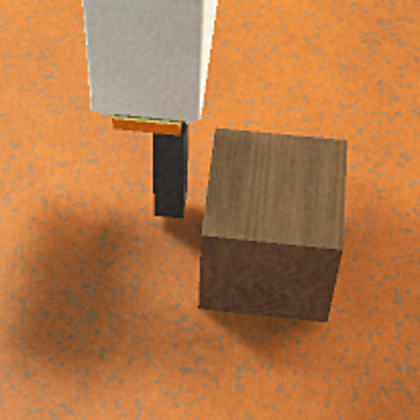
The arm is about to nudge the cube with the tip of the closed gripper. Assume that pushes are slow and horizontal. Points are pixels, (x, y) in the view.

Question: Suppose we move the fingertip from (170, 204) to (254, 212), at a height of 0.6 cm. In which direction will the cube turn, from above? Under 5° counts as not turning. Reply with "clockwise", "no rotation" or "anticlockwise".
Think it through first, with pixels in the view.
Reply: In the view, it goes mostly right.
The center of mass is at (271, 225). Projected to the push's height, it's at (268, 253).
The push's line passes above the center of mass.
Pushing right, above the center of mass, turns it clockwise.
Answer: clockwise
